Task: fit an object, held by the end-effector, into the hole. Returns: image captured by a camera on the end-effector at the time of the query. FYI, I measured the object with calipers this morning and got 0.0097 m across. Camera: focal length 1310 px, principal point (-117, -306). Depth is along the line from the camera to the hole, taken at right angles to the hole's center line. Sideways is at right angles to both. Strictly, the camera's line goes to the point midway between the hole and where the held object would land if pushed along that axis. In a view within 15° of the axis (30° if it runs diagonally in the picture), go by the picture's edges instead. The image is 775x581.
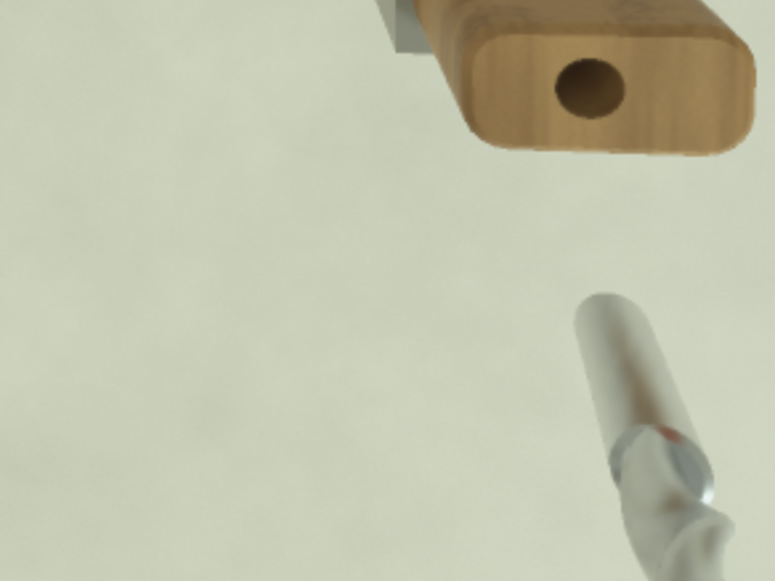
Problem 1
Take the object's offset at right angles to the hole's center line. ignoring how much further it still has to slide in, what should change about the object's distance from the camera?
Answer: make it closer

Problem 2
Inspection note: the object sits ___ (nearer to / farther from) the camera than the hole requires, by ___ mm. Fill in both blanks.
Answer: Farther from, 21.1 mm

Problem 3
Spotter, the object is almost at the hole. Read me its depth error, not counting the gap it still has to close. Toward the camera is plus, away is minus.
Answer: -21.1 mm

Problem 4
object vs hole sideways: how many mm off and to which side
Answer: 14.6 mm, left

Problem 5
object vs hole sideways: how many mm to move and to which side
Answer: 14.6 mm, right

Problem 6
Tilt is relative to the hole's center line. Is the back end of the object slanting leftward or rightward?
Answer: It slants leftward.

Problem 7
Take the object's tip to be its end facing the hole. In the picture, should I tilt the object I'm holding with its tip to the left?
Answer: Yes

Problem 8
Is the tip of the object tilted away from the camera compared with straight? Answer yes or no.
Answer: yes

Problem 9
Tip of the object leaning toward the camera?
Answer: No
